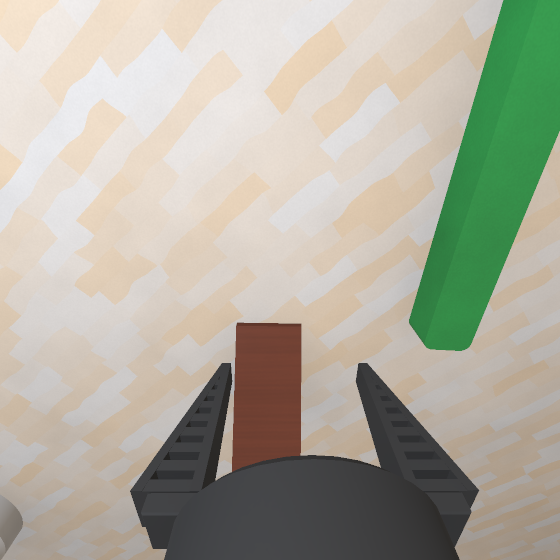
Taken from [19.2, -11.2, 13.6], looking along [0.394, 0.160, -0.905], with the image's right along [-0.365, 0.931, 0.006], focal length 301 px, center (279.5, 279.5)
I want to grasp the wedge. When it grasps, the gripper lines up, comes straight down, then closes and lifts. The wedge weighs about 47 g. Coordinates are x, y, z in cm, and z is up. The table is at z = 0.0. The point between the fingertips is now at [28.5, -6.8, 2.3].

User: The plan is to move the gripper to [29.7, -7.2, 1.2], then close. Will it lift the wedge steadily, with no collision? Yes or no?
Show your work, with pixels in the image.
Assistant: Open fingertips: [220, 371] and [334, 371]
Their height above the table: 1.2 cm
Way in: clear.
The fingers overlap it by 0.8 cm from their tips.
Width at the pads: 3.5 cm
Once gripped, the pads press on it about 5° from head-on.
Weight: about 47 g
Center of mass: [267, 402], 2.0 cm horizontally from the middle of where it's gripped
The pads can hold that.
Answer: Yes

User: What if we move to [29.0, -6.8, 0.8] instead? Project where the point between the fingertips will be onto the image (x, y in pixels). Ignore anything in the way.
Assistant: [289, 358]

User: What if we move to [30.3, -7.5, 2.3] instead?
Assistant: [267, 394]
